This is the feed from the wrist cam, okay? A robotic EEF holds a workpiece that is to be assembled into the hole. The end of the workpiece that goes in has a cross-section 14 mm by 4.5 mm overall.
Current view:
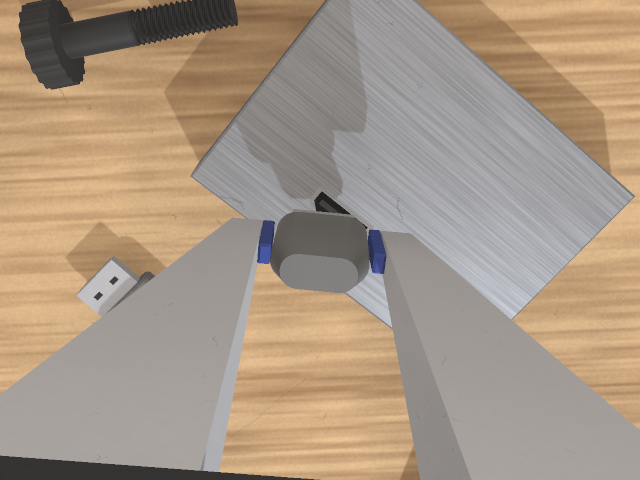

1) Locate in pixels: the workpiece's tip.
[323, 220]

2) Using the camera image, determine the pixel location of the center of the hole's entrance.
[338, 216]

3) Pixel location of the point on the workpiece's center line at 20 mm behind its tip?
[320, 252]

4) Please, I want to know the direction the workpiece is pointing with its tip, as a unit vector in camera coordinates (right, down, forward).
[0.03, -0.35, 0.94]

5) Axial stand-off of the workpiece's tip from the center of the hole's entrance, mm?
4.8 mm

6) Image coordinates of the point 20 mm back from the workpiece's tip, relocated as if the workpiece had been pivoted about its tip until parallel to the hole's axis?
[324, 250]

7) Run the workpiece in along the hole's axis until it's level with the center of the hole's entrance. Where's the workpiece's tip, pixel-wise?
[322, 214]

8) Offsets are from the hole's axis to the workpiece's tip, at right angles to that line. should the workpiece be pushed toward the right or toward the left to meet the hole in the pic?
toward the right

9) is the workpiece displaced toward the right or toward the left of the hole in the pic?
toward the left

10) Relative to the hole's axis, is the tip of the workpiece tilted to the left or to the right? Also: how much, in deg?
2 degrees right

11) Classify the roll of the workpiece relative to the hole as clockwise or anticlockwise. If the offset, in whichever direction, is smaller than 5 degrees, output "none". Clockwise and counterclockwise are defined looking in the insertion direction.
anticlockwise

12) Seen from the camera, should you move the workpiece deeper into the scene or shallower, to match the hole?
Deeper

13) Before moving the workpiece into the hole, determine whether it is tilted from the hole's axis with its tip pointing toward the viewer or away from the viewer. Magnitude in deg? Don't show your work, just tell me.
1 degree toward
